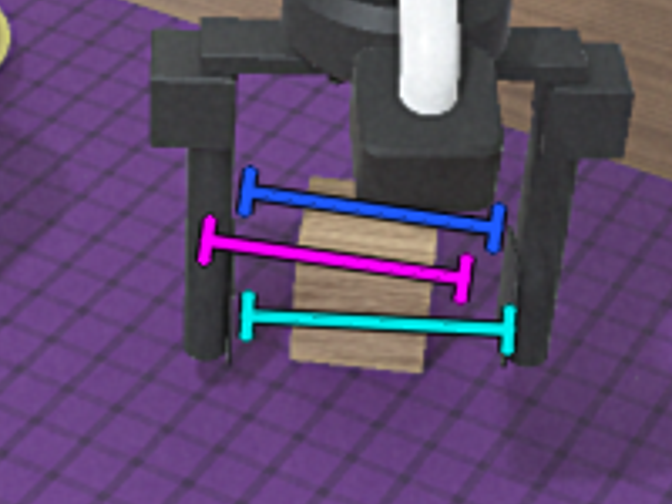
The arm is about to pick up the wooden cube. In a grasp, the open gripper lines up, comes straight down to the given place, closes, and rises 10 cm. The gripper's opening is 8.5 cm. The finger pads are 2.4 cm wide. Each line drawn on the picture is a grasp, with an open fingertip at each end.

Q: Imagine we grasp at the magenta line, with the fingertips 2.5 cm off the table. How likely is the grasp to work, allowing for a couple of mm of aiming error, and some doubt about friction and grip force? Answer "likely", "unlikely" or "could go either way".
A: likely
